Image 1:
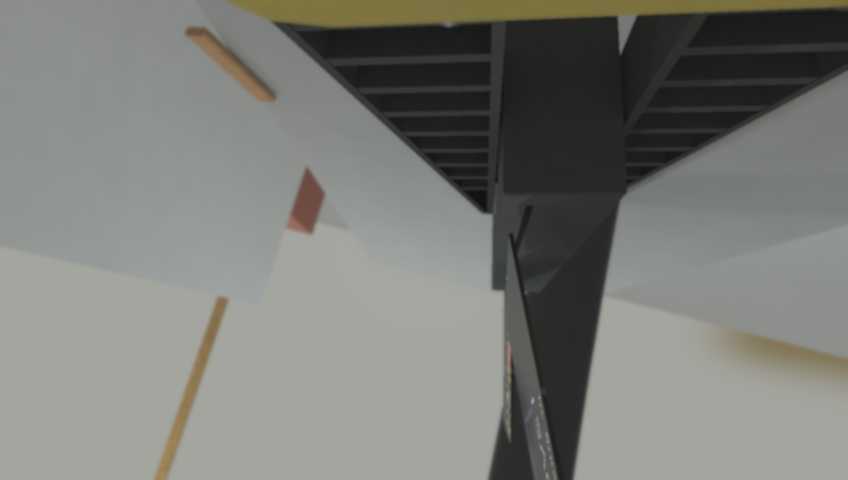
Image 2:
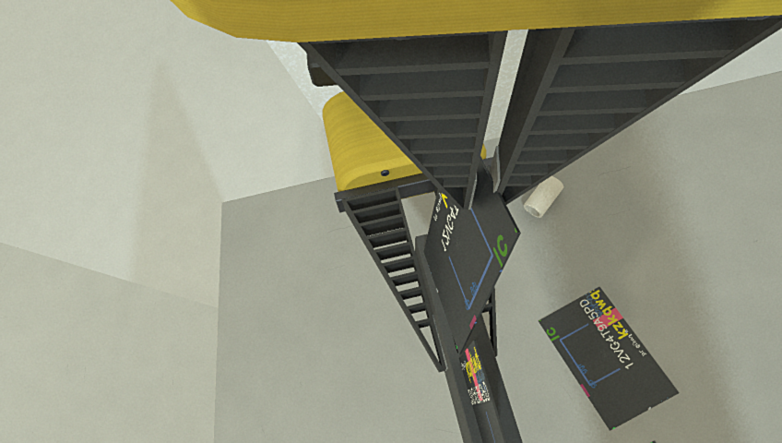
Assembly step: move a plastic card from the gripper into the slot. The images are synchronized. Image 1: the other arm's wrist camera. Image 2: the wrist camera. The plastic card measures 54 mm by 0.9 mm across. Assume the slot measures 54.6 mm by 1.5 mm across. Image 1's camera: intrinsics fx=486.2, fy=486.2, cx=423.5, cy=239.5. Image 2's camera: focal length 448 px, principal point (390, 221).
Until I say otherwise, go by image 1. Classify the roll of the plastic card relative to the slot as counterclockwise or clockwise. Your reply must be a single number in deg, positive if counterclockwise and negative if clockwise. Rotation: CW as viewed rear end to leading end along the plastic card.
0.5
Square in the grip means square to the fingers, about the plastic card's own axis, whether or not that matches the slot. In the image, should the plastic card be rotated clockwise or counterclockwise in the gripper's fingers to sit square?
clockwise
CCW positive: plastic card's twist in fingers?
+17.1°
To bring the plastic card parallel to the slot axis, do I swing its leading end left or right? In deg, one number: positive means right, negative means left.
10.5
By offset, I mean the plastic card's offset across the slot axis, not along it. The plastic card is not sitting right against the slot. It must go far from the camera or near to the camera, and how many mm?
Near to the camera, by 3.4 mm.
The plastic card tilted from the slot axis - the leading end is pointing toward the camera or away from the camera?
away
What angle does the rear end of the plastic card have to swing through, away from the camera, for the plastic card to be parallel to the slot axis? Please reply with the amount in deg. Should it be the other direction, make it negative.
12.4
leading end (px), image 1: (507, 282)
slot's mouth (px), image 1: (519, 238)
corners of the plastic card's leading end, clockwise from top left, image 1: (508, 236), (512, 235), (507, 313), (504, 314)
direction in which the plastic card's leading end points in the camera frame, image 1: [-0.10, -0.89, 0.45]
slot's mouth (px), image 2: (442, 296)
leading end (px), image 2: (440, 299)
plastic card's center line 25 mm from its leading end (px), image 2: (450, 270)
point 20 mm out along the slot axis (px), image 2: (445, 284)
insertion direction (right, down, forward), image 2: [0.04, 0.40, 0.91]
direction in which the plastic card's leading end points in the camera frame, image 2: [-0.07, 0.62, 0.78]
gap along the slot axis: 10.2 mm
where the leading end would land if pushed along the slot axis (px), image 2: (439, 304)
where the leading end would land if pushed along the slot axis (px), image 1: (508, 241)
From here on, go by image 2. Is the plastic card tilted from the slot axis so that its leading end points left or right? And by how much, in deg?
left, 6.6 degrees
